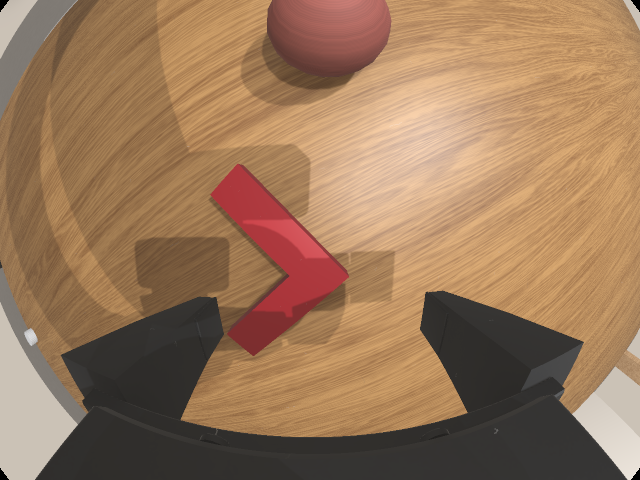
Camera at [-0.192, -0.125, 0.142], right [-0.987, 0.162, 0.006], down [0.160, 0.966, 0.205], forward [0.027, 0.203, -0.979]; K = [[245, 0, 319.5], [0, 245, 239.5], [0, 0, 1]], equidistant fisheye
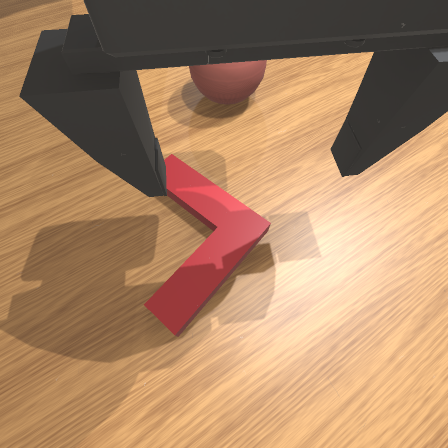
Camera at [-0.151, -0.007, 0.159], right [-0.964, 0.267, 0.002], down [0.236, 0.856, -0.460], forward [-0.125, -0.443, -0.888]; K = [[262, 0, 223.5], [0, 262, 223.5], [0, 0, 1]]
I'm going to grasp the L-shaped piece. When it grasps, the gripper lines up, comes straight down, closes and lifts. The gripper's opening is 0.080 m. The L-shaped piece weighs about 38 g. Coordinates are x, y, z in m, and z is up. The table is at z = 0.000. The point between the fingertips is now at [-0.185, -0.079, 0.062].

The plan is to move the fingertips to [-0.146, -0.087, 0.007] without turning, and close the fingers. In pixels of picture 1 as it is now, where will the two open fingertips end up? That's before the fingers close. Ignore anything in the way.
[195, 267] and [320, 266]

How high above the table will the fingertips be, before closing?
0.007 m

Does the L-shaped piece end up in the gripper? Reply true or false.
false

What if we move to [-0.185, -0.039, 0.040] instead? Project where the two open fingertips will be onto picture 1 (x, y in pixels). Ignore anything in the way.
[258, 359] and [405, 354]

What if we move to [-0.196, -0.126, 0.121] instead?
[63, 201] and [594, 194]

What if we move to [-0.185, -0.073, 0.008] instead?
[255, 280] and [388, 276]

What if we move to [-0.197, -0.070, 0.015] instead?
[273, 286] and [411, 281]

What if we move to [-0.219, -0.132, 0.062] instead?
[274, 157] and [487, 165]

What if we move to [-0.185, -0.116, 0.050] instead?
[208, 218] and [406, 213]

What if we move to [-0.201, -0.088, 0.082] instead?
[235, 318] and [487, 303]
